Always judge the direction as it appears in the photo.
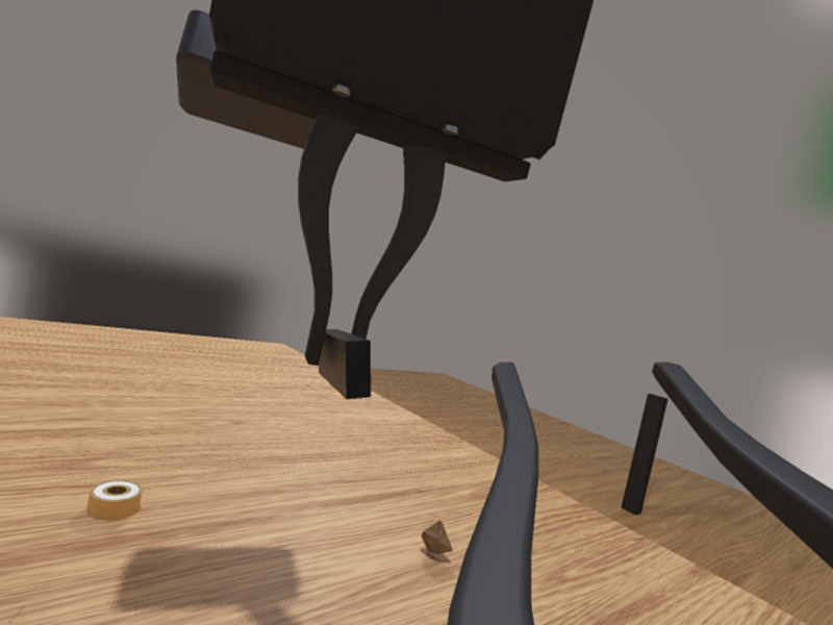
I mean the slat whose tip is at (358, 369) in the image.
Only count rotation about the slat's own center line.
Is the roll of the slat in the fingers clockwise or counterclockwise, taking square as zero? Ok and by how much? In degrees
counterclockwise, 11°
